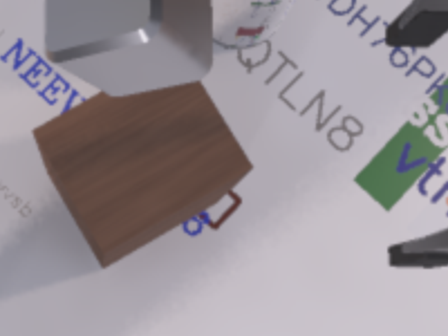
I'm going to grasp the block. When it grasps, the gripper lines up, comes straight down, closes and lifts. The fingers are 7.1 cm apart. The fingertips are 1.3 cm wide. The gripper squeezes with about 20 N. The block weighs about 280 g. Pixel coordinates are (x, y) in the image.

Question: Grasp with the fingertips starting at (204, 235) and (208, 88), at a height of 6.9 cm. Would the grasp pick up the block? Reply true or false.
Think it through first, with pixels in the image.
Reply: Way in: clear.
The fingers overlap it by 2.8 cm from their tips.
They meet a corner or a slope.
That's too steep for friction to hold.
Answer: false
